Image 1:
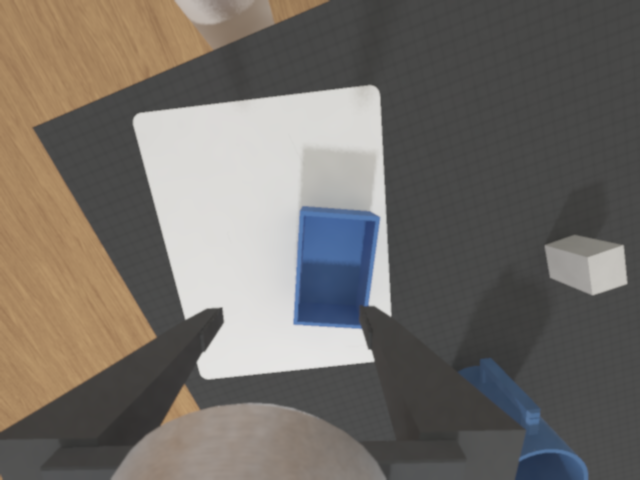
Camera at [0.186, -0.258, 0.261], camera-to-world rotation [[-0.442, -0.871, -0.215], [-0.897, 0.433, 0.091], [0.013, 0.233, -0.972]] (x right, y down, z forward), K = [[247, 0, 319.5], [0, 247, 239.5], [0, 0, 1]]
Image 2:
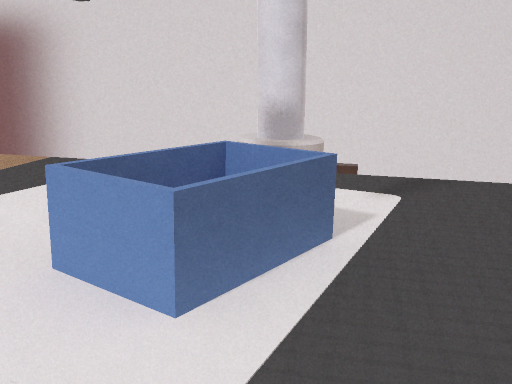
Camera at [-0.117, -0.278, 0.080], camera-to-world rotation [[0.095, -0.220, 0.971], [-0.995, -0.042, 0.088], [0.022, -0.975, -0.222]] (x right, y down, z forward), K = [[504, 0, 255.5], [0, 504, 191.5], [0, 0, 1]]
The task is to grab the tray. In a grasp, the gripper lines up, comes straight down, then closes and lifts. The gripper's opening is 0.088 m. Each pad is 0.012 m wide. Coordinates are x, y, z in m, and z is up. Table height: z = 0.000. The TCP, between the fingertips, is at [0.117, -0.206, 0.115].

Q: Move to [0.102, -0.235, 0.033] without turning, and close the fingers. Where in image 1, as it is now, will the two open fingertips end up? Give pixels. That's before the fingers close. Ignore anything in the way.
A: [288, 271] and [378, 270]

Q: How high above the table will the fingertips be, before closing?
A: 0.033 m

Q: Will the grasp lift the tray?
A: Yes

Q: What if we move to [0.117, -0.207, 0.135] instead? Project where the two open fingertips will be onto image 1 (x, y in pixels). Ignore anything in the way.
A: [212, 332] and [366, 330]

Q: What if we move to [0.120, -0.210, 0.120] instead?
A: [225, 311] and [365, 309]

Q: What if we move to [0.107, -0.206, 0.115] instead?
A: [232, 327] and [365, 325]

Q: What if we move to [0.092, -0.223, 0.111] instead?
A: [268, 331] and [396, 329]

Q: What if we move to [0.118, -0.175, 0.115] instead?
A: [183, 332] and [317, 331]

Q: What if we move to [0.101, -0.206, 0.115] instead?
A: [237, 335] and [369, 333]

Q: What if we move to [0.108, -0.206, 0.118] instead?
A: [230, 328] and [365, 326]

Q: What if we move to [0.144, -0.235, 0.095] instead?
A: [251, 251] and [377, 250]
